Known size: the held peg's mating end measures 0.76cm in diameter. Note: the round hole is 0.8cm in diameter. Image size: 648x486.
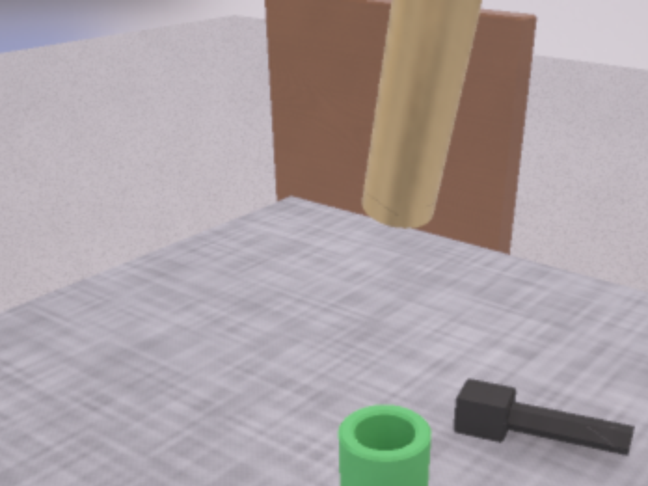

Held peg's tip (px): (397, 206)
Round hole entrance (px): (384, 429)
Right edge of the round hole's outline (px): (415, 430)
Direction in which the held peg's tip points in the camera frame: [-0.13, 0.63, 0.77]
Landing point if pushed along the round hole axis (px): (392, 434)
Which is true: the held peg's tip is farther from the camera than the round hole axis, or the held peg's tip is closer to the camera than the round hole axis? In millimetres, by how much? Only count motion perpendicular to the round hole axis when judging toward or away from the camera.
1 mm closer
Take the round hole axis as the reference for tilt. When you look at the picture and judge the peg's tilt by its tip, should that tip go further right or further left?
The tip should go further right.
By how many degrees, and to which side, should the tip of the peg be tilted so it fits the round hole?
8° to the right
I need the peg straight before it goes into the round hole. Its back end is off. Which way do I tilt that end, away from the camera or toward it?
Away from the camera.
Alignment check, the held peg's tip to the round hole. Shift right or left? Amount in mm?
1 mm left
